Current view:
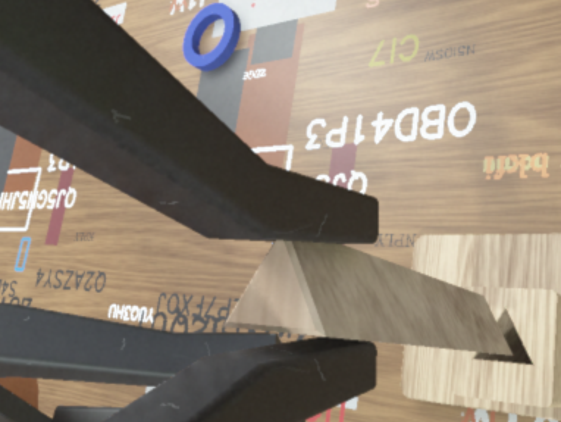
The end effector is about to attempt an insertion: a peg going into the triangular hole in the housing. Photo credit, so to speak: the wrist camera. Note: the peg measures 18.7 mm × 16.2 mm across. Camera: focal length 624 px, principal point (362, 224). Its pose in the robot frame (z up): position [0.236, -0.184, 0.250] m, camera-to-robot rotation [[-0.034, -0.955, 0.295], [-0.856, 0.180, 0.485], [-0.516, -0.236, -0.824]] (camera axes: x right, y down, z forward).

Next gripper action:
Tilt the peg's tail end 4° to the far side, pivoting on its tip. Shift the peg 1 mm toward the bottom of the picture. Then guide it straight in.
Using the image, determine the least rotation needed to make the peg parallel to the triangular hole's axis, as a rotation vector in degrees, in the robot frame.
[-3, 2, 0]
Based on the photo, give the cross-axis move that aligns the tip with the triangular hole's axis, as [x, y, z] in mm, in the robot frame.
[-1.4, 0.2, 0.0]
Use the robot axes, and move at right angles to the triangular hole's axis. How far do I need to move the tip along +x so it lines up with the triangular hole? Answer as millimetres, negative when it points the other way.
-1
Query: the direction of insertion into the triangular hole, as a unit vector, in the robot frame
[0.00, 0.00, -1.00]
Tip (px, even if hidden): (482, 333)
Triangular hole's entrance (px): (503, 343)
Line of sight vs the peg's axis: 17°
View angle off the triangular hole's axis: 19°
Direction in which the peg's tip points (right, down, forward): [0.47, 0.21, 0.86]
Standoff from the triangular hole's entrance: 19 mm
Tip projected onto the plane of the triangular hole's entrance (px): (503, 338)
